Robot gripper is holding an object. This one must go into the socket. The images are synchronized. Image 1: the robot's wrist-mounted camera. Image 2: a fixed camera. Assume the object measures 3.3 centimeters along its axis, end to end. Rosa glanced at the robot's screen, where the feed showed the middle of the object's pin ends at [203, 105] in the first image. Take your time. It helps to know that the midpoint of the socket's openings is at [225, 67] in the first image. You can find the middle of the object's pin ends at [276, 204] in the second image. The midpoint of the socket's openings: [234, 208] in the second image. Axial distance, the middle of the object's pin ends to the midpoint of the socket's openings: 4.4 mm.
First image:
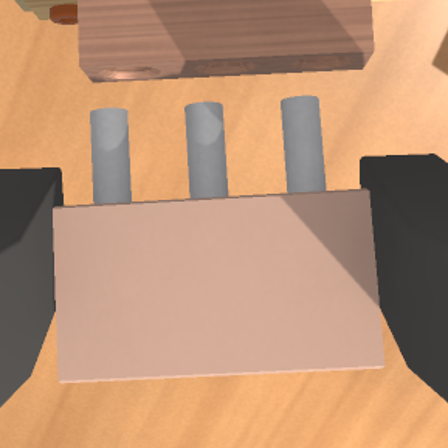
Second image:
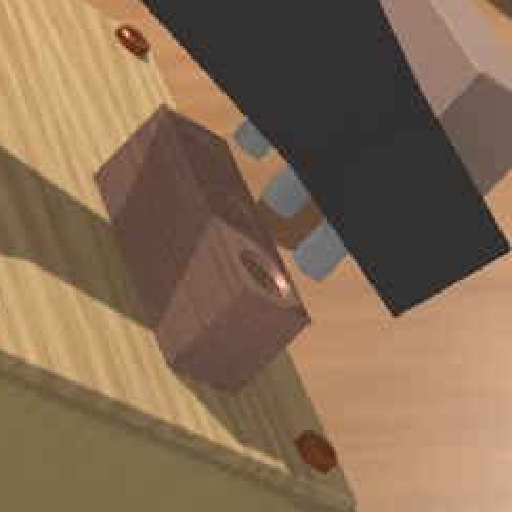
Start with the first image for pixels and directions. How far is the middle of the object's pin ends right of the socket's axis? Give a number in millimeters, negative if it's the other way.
-2.9
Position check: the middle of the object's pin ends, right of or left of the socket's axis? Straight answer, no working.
Left
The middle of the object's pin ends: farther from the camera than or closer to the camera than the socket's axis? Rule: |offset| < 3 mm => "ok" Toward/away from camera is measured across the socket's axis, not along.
ok
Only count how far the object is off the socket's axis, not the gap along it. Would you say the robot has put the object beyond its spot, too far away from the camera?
Yes
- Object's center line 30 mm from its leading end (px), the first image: [218, 349]
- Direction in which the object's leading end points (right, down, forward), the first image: [-0.05, -0.98, 0.18]
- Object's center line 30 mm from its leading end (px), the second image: [442, 22]
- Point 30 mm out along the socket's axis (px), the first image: [236, 312]
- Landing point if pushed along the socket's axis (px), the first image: [202, 71]
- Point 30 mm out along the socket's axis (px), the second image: [407, 34]
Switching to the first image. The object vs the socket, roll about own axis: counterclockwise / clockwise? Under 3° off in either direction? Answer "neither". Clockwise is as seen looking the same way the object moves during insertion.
neither
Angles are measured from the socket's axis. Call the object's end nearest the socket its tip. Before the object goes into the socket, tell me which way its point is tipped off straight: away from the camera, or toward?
Away
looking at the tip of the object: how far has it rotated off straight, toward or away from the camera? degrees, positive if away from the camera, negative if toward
+2.2°
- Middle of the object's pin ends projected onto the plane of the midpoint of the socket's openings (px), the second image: [251, 229]
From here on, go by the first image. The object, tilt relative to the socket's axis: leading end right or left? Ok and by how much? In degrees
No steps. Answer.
Left, 1.1°
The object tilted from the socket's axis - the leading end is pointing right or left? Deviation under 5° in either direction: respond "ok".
ok
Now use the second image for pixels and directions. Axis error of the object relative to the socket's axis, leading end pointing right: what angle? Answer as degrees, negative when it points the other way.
2.4
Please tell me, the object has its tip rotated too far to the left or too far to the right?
Too far to the right.
